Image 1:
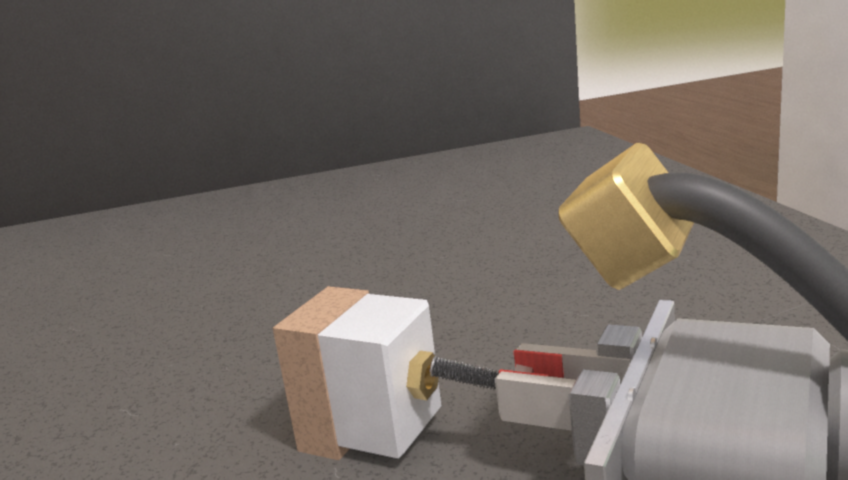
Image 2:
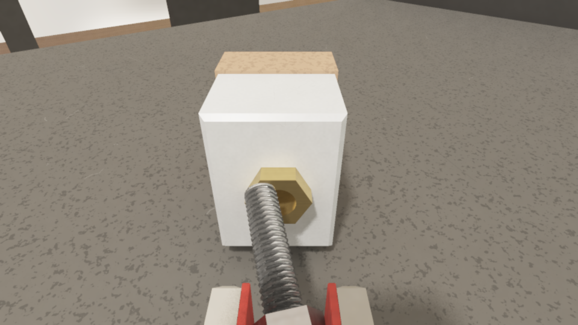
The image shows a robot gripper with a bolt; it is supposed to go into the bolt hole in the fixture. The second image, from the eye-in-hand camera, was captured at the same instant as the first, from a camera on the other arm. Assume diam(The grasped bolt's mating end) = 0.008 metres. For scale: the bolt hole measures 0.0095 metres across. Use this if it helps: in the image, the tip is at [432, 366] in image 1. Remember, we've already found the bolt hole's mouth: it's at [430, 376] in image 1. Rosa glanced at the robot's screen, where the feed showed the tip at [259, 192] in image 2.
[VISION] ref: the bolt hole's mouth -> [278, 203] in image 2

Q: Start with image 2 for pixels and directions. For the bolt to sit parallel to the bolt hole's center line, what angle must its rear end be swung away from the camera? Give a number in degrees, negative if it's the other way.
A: -12
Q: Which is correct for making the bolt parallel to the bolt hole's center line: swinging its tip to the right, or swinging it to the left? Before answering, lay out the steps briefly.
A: Tip at [259, 192]
30 mm back along its center line: [285, 321]
If it were straight, that would be at [246, 308]
The difference has a component of 40.2 px to the right
At about 5.66 px/mm, that's 40.2 / 5.66 = 7.1 mm
Its rear end leans asin(7.1 / 30) = 14° that way, so its tip points to the left
=> Right
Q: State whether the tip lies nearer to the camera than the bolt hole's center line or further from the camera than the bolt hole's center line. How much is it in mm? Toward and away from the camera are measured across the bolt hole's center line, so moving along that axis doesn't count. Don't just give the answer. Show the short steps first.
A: Image 2: tip at [259, 192], bolt hole at [278, 203]
Image 1: tip at [432, 366], bolt hole at [430, 376]
Let g be the gap along the axis, d the offset away from image 2's camera, and s the offset to the right in image 2
s ≈ -4.9 mm
In image 2 it looks -2.5 mm out along the axis: 0.68 g + 0.73 d + 0.03 s = -2.5
In image 1 it looks -3.8 mm across the axis (down is positive): 0.88 d - 0.48 s = -3.8
Solving: g = 4.0 mm, d = -7.0 mm
=> Nearer, 7.0 mm
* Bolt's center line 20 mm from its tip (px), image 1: [485, 377]
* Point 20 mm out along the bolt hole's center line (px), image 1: [478, 383]
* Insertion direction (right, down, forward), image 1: [-0.89, -0.06, 0.45]
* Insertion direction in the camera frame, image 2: [0.00, -0.58, 0.81]
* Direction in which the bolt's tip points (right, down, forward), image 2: [-0.22, -0.74, 0.64]
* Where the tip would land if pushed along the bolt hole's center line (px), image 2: [261, 181]
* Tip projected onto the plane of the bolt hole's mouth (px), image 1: [422, 364]
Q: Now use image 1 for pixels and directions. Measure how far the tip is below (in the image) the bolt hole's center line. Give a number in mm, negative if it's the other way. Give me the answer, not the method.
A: -3.8
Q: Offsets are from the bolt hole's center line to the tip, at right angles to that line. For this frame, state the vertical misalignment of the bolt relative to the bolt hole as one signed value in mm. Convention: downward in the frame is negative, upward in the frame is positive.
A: +3.8 mm
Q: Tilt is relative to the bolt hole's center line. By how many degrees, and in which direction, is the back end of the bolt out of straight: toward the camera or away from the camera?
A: 18°, away from the camera
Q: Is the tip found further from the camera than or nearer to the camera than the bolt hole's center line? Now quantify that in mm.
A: Nearer, 7.7 mm
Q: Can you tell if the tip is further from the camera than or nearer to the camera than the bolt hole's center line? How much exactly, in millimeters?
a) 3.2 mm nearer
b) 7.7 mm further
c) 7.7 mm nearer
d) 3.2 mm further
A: c
